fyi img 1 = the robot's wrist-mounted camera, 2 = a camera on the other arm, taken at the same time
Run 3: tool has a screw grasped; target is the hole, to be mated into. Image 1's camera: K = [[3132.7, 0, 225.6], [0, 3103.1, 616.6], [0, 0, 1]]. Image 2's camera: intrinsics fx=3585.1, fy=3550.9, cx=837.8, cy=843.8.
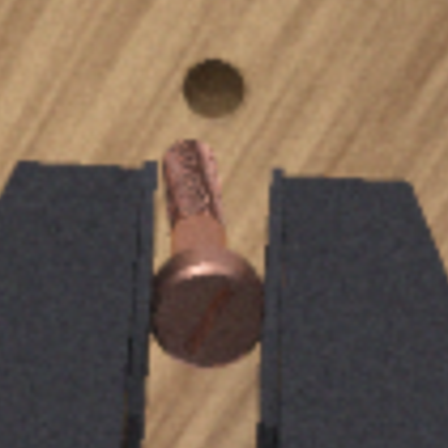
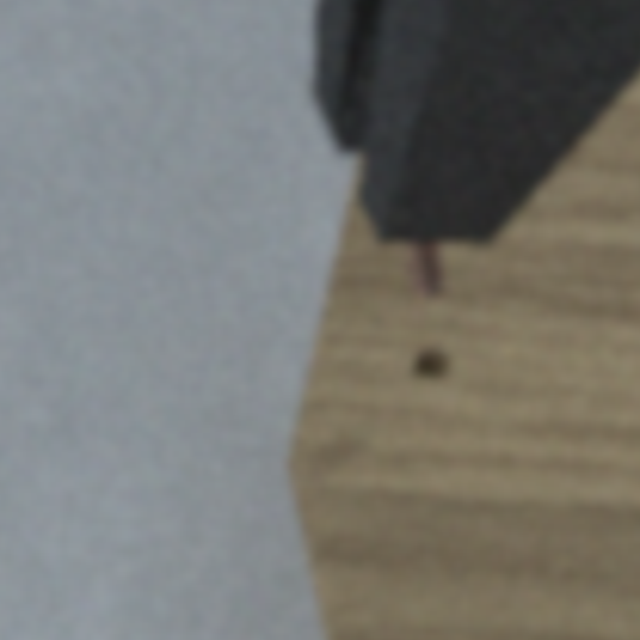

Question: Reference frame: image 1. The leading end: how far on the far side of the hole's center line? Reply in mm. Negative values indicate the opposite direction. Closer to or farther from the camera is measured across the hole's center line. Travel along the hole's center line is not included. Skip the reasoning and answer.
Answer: 1
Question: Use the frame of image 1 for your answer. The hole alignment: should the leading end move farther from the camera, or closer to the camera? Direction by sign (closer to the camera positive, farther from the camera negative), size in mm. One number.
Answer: 1
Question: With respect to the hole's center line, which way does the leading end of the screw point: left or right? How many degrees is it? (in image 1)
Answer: 4 degrees left
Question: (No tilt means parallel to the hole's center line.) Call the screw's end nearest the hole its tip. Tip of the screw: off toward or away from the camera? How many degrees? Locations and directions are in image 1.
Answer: Toward, 3°
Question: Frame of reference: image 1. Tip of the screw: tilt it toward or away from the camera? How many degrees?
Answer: Away, 3°
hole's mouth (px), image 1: (213, 91)
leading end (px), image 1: (189, 163)
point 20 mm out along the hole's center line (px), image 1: (206, 212)
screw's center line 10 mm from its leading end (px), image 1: (198, 239)
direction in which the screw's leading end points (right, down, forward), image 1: [-0.06, -0.52, 0.85]
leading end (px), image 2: (428, 288)
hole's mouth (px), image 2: (431, 361)
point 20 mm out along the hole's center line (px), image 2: (408, 213)
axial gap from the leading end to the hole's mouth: 11 mm
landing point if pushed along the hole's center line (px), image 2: (441, 368)
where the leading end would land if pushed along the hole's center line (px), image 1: (193, 99)
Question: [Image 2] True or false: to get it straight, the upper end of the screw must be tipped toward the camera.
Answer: True
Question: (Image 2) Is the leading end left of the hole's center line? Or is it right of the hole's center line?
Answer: right
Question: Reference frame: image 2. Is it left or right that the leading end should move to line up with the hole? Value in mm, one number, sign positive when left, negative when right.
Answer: 1
